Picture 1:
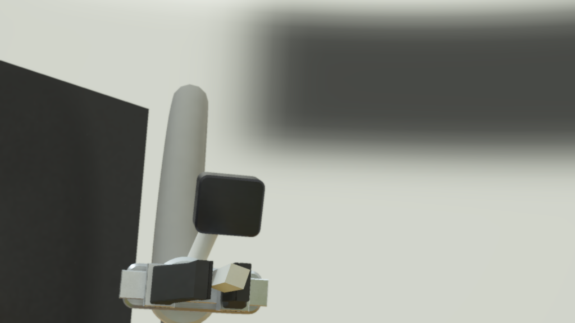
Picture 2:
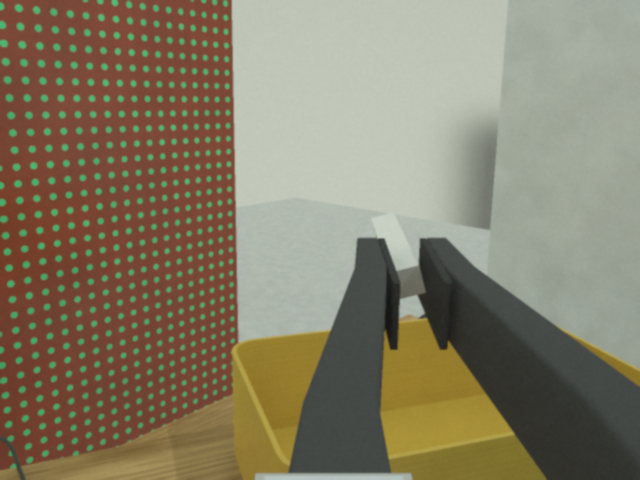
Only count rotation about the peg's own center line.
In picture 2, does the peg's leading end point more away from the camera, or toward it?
away
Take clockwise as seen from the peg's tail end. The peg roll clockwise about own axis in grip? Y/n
no
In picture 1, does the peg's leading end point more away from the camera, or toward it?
toward
